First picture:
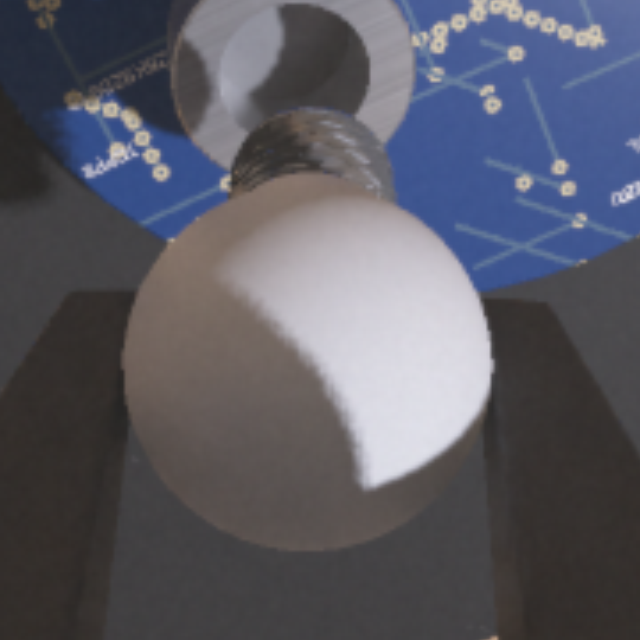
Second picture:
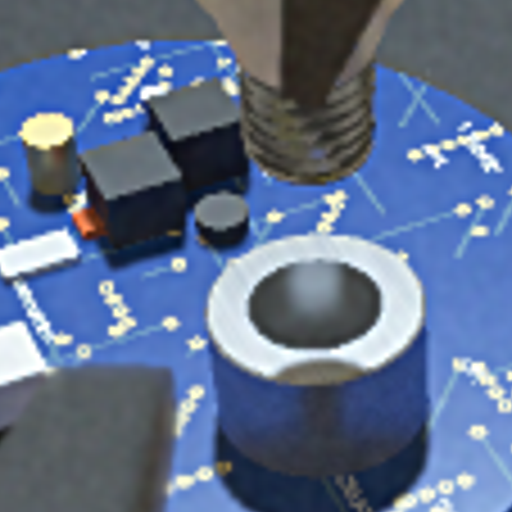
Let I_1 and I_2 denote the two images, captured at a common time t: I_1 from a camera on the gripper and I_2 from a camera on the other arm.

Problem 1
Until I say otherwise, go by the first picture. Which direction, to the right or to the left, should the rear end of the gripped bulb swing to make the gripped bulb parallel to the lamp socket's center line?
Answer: right
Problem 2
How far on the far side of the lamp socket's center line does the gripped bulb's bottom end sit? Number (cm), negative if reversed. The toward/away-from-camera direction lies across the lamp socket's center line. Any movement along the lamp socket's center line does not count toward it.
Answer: +0.05
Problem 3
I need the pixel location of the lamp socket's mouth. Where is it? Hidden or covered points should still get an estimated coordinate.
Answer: [295, 76]
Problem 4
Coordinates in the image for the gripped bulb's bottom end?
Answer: [311, 178]
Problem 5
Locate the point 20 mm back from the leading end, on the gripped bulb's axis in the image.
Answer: [308, 296]
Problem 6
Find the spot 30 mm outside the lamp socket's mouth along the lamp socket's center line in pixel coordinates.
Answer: [337, 195]
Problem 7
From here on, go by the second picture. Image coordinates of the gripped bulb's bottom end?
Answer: [309, 140]
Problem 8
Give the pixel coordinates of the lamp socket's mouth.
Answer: [315, 304]
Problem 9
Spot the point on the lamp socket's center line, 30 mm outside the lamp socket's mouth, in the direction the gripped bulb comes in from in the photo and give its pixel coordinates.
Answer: [296, 86]
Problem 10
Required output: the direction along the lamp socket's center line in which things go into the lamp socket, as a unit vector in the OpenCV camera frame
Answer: [-0.01, 0.67, 0.74]
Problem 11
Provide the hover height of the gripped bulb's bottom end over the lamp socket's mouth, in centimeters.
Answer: 2.41
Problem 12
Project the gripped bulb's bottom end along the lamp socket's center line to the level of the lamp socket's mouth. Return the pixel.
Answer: [323, 312]
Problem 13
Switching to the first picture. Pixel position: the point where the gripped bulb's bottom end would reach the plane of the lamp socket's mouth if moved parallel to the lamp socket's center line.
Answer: [281, 85]
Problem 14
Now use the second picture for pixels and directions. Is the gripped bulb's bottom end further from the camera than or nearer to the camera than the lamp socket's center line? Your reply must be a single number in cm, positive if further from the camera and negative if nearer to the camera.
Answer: -0.14
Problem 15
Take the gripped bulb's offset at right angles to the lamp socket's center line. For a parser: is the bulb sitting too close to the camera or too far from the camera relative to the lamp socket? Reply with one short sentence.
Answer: It is too close to the camera.
